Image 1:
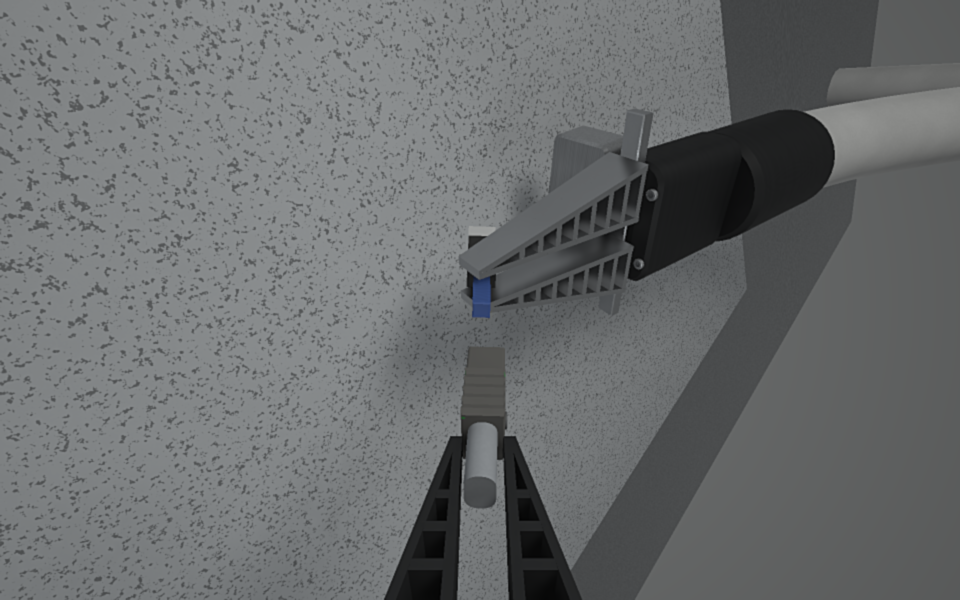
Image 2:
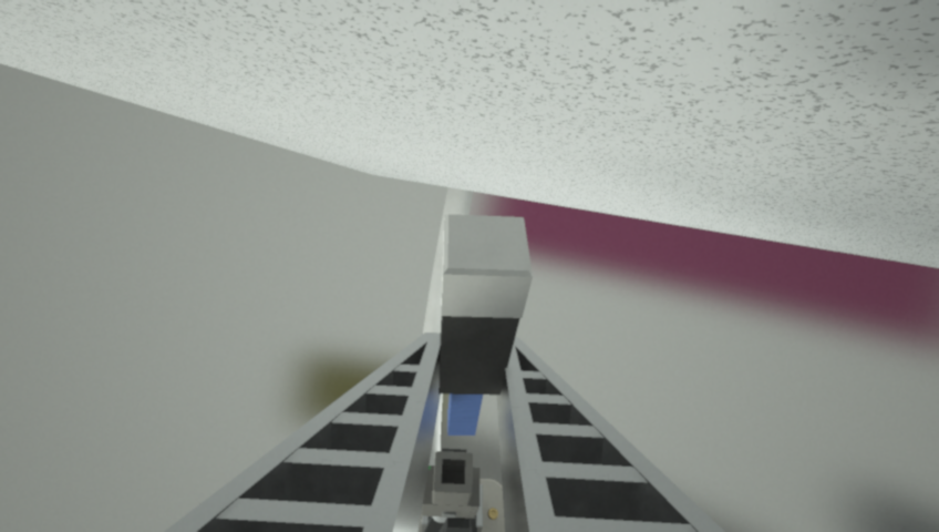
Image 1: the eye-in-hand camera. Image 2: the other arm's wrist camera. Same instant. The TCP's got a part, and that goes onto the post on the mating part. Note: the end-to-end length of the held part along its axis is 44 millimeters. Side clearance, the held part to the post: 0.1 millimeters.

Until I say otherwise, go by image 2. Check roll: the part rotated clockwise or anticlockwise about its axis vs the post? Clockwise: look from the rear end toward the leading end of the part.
Anticlockwise

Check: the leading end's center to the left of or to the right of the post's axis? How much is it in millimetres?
Left, 0.3 mm

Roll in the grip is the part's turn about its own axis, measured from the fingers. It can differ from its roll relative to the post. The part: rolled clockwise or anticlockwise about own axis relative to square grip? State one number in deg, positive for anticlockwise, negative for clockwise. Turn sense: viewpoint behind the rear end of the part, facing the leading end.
0

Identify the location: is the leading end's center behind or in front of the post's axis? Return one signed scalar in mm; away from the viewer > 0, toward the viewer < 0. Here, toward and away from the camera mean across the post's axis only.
-1.7

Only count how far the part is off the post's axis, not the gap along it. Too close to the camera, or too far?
Too close.

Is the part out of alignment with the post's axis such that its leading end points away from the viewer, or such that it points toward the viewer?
Toward

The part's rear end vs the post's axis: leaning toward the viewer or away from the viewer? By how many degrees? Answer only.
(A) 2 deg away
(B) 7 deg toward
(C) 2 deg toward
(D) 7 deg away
A
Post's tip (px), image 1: (481, 310)
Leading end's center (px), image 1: (486, 360)
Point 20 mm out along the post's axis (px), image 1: (481, 347)
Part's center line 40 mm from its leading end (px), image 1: (480, 476)
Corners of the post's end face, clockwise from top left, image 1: (472, 302), (490, 303), (489, 318), (472, 317)
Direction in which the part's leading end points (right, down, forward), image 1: [0.04, -0.54, 0.84]
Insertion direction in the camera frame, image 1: [0.00, -0.54, 0.84]
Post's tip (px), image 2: (461, 423)
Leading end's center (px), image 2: (453, 471)
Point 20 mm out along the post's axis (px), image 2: (456, 455)
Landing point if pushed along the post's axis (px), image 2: (459, 429)
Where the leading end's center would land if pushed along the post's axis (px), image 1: (486, 309)
